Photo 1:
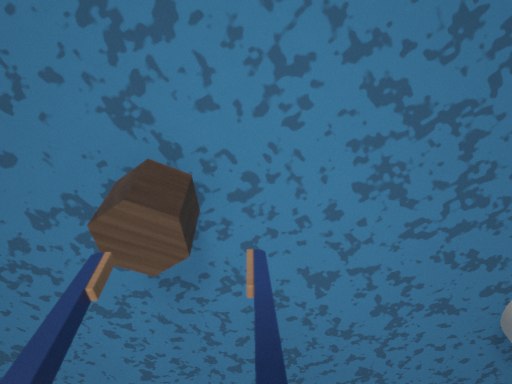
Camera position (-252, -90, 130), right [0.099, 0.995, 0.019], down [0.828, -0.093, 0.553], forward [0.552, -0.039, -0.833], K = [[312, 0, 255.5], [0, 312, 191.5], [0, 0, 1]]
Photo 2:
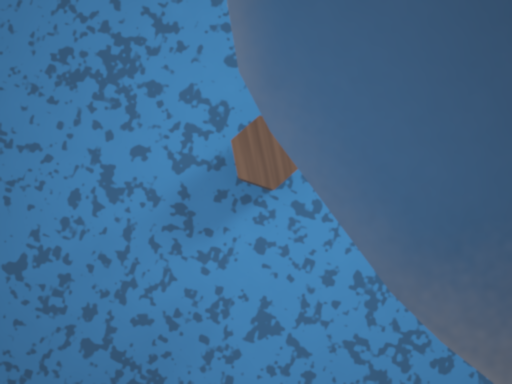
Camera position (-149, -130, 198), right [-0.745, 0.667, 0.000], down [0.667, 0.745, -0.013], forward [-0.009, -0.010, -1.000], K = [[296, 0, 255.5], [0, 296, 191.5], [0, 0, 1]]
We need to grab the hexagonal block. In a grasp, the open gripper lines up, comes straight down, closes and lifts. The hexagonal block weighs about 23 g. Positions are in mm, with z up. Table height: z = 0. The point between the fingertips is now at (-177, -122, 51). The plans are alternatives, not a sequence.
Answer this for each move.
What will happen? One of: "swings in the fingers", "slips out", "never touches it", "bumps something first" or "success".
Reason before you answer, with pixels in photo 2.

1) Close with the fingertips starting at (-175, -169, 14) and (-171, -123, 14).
Open fingertips: (246, 121) and (290, 180)
Their height above the table: 14 mm
Way in: clear.
The fingers overlap it by 20 mm from their tips.
Width at the pads: 36 mm
Once gripped, the pads press on it about 5° from head-on.
Weight: about 23 g
Center of mass: (265, 156), 4 mm horizontally from the middle of where it's gripped
The pads can hold that.
Answer: success

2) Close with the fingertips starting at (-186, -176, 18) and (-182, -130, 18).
Open fingertips: (251, 100) and (296, 160)
Their height above the table: 18 mm
Way in: a finger hits the hexagonal block at (297, 160).
Answer: bumps something first
